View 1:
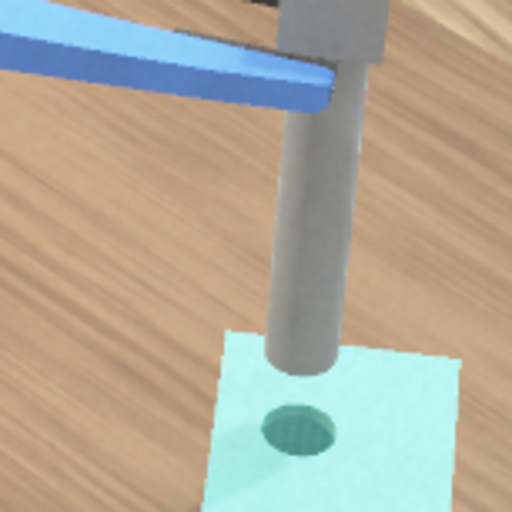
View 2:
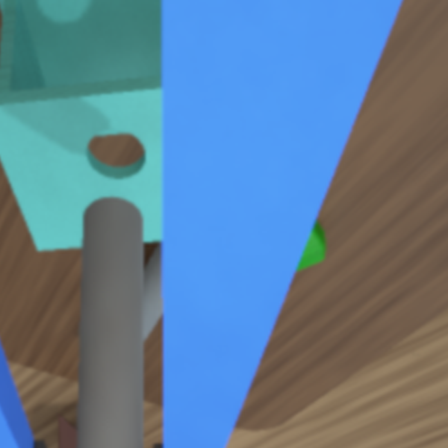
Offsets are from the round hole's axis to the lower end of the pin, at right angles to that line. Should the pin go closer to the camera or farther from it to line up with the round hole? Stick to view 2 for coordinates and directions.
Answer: Farther
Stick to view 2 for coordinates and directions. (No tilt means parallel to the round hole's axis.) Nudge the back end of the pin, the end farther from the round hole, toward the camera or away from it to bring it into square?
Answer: Away from it
